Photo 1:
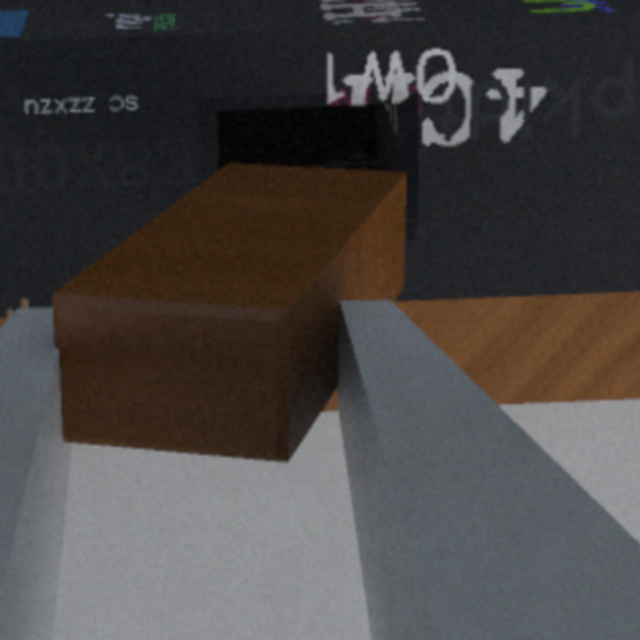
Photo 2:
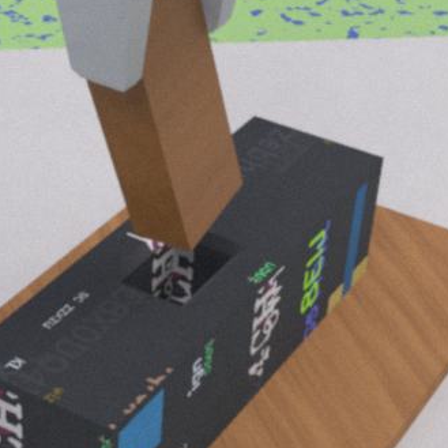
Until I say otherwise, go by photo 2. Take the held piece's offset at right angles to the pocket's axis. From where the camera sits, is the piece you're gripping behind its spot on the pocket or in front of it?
In front

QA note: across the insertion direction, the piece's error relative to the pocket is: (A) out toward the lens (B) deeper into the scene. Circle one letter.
A

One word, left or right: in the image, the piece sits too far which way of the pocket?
right

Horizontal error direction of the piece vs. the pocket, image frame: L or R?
R

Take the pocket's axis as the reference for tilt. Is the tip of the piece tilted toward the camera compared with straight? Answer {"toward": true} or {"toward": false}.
{"toward": false}

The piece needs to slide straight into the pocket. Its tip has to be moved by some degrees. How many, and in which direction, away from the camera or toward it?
10 degrees, toward the camera.

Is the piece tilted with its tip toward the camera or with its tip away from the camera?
It's tilted 10° with its tip away from the camera.

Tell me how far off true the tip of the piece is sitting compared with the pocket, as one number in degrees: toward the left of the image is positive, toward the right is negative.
-14°

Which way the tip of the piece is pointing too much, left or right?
It points too much to the right.
